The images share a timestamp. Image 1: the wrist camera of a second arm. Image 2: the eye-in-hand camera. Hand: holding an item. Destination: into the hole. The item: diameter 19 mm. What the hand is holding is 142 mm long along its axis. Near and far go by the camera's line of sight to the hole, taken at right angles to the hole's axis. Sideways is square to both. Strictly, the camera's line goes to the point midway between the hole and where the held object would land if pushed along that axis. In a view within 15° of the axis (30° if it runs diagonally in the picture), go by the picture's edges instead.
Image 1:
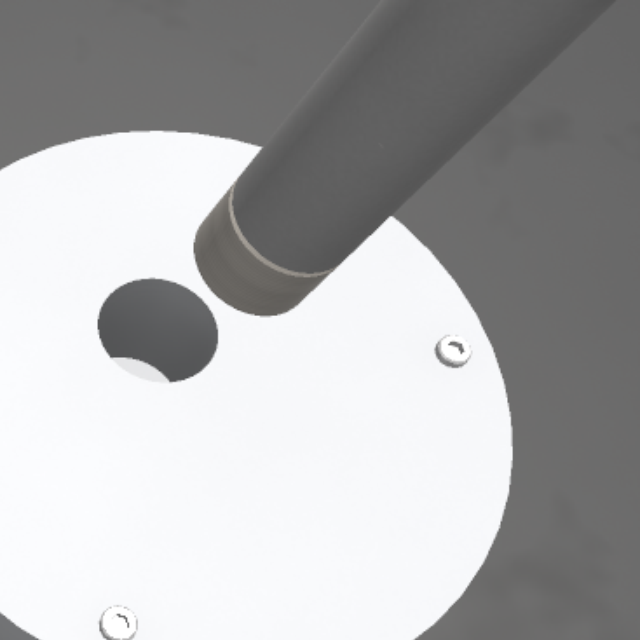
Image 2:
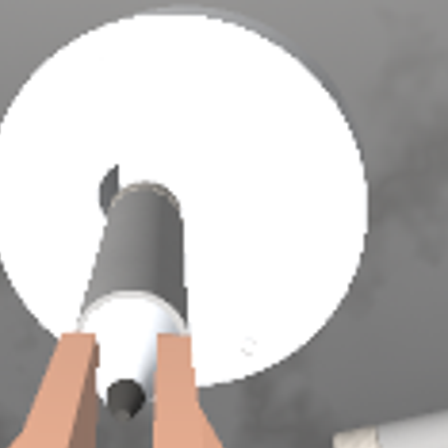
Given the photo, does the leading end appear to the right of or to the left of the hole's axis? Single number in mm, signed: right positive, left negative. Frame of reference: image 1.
8.7
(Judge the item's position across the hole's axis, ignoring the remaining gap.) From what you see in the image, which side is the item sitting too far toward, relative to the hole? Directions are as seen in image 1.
The right
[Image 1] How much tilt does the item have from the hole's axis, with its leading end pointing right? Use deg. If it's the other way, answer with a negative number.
-10
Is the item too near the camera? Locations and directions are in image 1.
Yes
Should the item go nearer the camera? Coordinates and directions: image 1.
No
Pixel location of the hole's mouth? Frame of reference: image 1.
(158, 329)
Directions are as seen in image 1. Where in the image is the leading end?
(249, 263)
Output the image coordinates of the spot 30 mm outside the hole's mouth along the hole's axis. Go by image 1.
(202, 226)
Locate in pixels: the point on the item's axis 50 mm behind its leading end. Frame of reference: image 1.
(441, 55)
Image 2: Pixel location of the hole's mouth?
(133, 197)
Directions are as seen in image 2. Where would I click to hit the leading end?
(145, 216)
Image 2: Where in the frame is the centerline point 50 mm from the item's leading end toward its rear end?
(140, 261)
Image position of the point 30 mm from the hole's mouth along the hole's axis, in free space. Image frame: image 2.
(111, 225)
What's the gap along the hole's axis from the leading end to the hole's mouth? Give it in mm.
28.0 mm
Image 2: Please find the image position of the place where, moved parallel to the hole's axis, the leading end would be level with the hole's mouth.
(164, 191)
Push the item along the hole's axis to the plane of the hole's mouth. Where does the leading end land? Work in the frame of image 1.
(203, 356)
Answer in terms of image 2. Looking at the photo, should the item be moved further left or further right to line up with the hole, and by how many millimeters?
Further left, 8.5 mm
